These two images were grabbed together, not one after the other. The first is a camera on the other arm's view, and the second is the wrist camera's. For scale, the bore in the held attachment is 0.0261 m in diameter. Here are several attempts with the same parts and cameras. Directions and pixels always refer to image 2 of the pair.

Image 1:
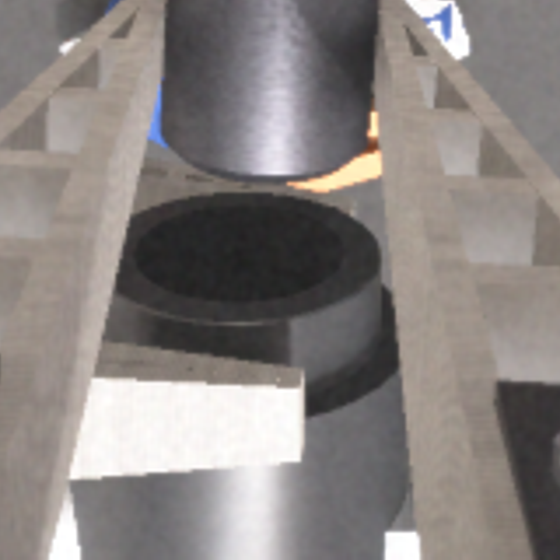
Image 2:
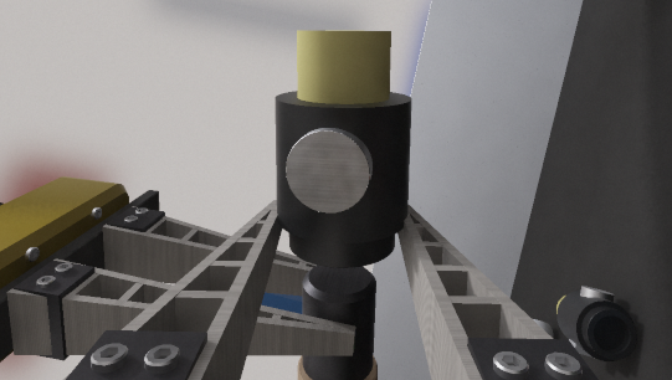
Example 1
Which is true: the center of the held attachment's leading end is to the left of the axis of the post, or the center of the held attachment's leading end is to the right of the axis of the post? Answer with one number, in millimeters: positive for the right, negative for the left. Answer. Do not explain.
1
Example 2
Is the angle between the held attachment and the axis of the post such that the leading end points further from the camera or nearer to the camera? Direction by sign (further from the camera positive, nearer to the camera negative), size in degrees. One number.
-3

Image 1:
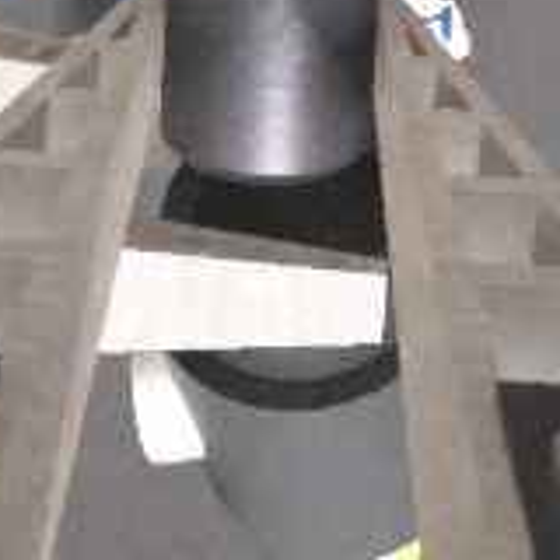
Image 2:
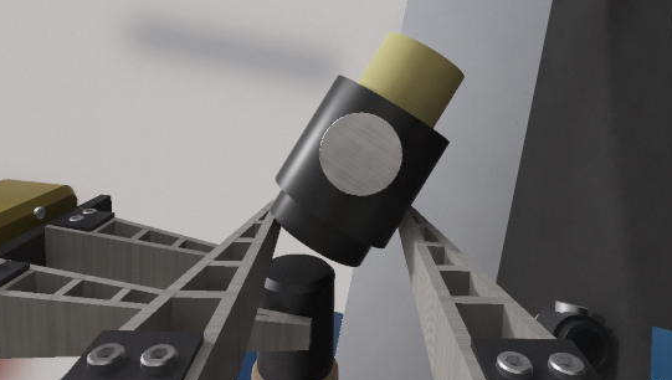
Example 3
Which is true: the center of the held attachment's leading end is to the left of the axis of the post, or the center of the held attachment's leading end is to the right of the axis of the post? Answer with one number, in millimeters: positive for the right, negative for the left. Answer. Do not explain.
6
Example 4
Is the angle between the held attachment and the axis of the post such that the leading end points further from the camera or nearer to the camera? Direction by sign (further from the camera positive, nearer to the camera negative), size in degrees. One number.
-7

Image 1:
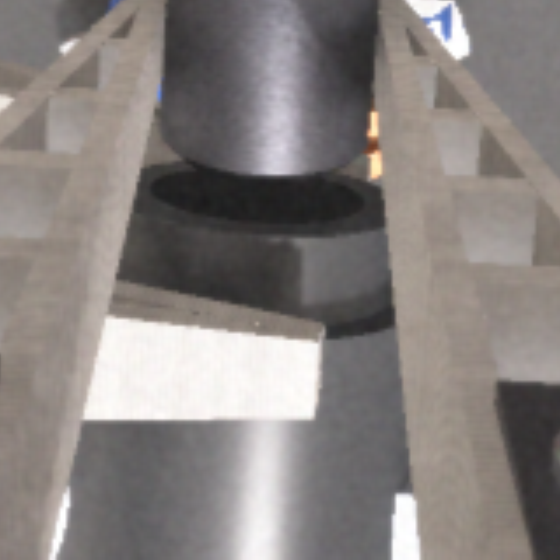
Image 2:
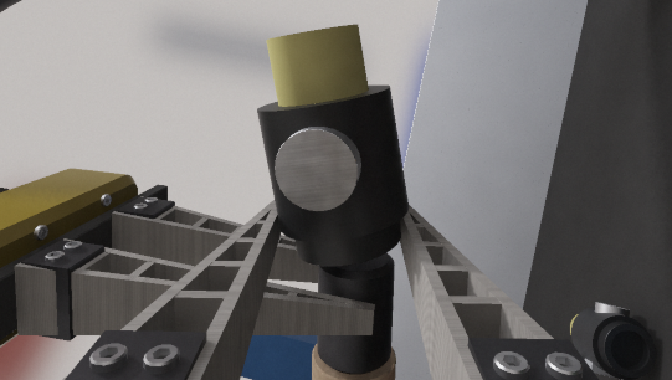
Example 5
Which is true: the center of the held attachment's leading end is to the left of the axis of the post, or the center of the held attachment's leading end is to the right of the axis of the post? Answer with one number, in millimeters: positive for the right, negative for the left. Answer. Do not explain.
-3
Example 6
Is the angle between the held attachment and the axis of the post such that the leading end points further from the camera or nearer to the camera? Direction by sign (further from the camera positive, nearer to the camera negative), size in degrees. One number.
0

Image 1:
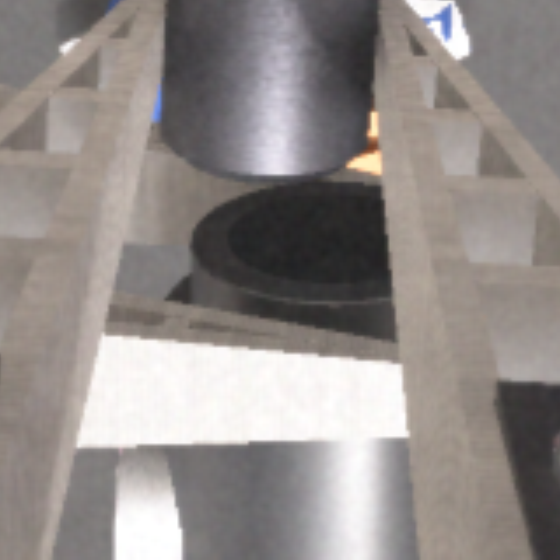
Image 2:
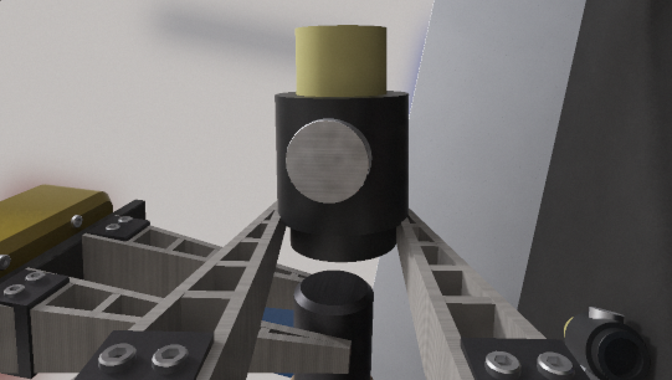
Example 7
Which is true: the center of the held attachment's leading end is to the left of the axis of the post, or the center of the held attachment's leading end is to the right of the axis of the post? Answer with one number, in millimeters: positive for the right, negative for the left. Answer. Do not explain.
3
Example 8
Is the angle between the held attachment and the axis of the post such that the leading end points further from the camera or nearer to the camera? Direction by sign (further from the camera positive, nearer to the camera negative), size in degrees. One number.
-4

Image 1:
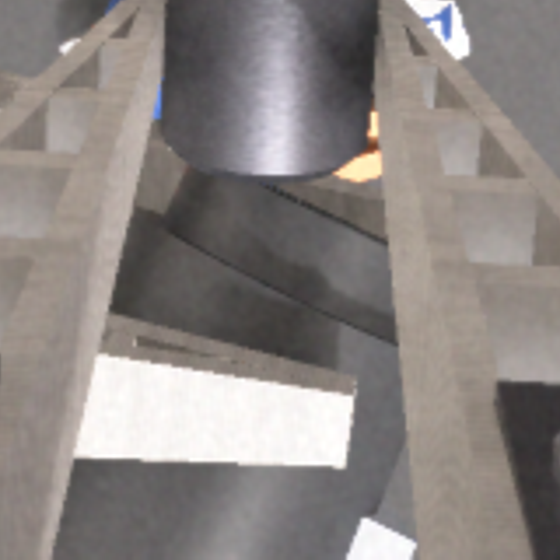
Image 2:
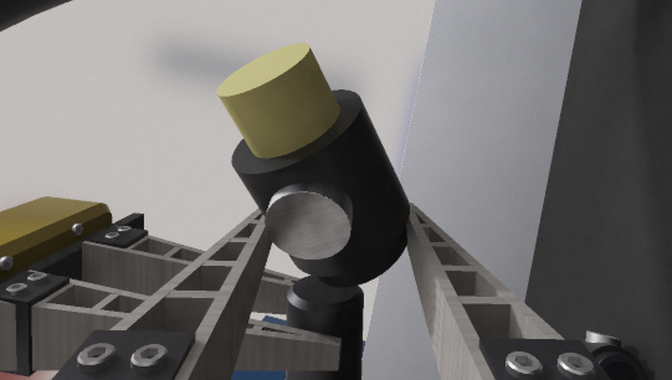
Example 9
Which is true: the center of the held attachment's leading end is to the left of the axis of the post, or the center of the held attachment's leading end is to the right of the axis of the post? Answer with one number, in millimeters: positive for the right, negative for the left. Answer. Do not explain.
11
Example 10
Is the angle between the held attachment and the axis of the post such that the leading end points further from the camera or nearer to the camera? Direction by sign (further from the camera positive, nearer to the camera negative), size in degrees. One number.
20

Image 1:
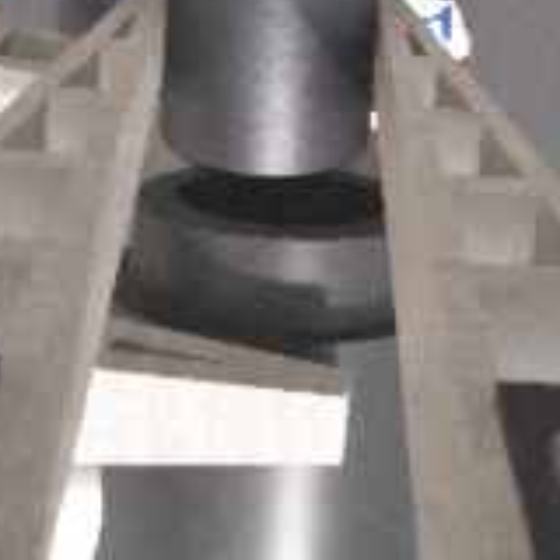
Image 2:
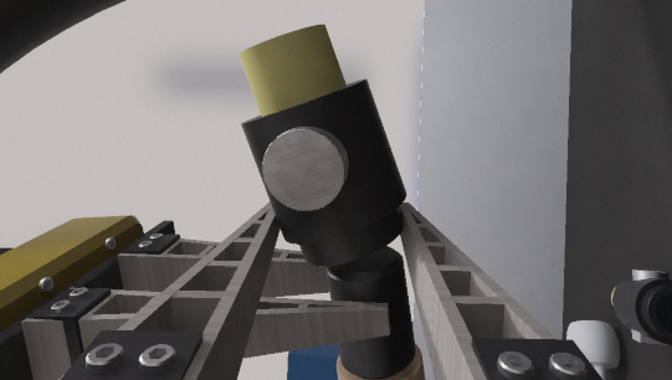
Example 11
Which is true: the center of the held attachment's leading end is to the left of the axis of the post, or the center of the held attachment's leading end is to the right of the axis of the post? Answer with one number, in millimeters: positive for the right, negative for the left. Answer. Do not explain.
-2
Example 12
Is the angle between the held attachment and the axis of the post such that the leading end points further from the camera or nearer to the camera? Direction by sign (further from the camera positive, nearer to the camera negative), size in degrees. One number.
-2
